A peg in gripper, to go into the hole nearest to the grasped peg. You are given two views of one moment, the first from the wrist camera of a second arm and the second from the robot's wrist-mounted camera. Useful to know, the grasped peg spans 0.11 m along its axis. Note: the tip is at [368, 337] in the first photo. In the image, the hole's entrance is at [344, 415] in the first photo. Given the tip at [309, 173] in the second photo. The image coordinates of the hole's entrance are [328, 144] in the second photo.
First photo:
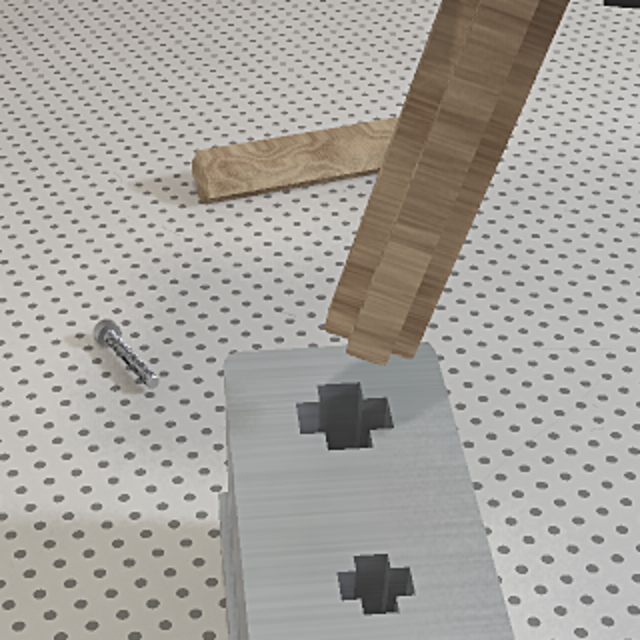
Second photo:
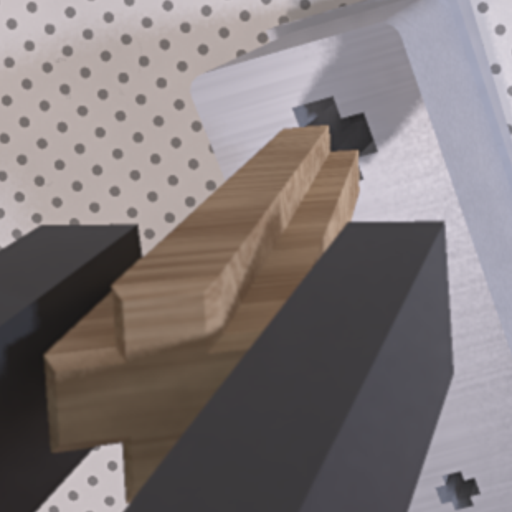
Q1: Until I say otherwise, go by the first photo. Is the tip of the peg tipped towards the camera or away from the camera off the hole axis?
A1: towards
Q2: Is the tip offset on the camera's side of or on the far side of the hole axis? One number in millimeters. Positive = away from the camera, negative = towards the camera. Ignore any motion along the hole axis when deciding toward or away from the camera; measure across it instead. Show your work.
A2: The first photo: tip at [368, 337], hole at [344, 415]
The second photo: tip at [309, 173], hole at [328, 144]
Let g be the gap along the axis, d the offset away from the first photo's camera, and s the offset to the right in the first photo
s ≈ 4.3 mm
In the first photo it looks 17.7 mm out along the axis: 0.71 g + 0.7 d - 0.01 s = 17.7
In the second photo it looks 7.1 mm out along the axis: 0.44 g - 0.53 d - 0.73 s = 7.1
Solving: g = 24.2 mm, d = 0.8 mm
So: +0.8
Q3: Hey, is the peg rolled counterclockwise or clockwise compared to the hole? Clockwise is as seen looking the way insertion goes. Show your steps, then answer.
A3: Across its tip, its midline runs from [329, 324] to [407, 350]
Matched to the hole, that would run from [329, 331] to [407, 344]
So it's rolled about 16° clockwise
So: clockwise
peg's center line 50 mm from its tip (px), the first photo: [449, 136]
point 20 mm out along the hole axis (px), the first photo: [348, 352]
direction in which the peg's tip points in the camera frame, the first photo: [-0.26, 0.72, 0.64]
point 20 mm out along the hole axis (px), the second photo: [297, 171]
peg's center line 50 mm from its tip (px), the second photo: [272, 232]
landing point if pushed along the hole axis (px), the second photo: [345, 139]
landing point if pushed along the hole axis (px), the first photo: [362, 414]
